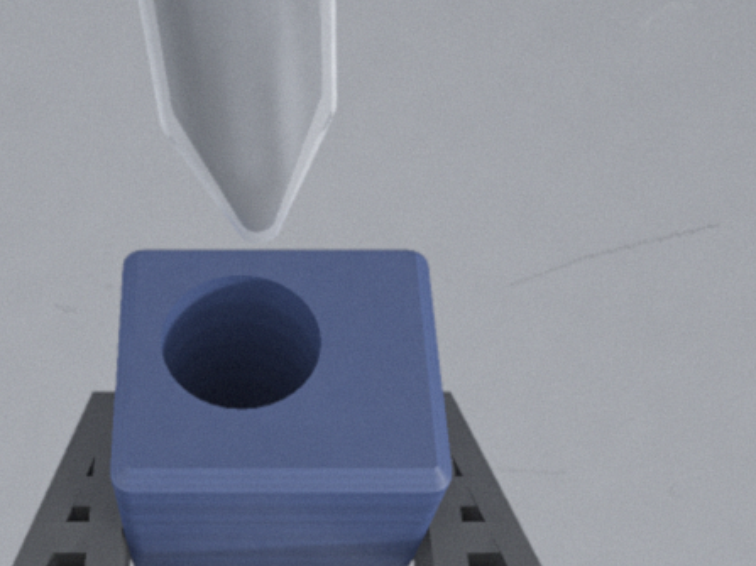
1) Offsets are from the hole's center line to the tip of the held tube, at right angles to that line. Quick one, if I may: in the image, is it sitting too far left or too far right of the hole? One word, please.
right

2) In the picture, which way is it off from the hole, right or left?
right

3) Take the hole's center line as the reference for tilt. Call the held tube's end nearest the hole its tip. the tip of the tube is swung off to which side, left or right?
right

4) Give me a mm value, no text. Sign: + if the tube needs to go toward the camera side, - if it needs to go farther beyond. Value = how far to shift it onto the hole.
-6

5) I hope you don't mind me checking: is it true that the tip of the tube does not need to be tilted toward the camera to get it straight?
Yes
